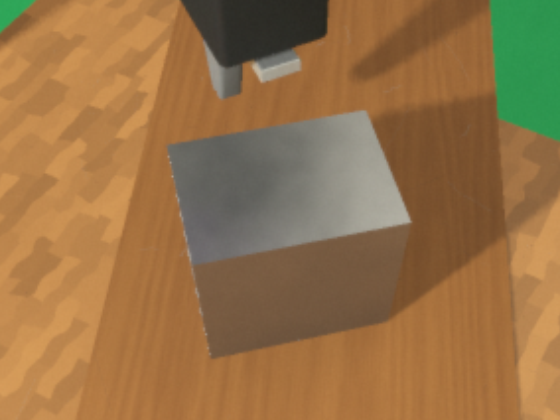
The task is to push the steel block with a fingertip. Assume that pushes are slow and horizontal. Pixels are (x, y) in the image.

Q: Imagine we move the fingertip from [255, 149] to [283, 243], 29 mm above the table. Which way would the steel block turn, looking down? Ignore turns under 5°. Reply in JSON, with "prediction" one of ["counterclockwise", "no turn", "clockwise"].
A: {"prediction": "no turn"}
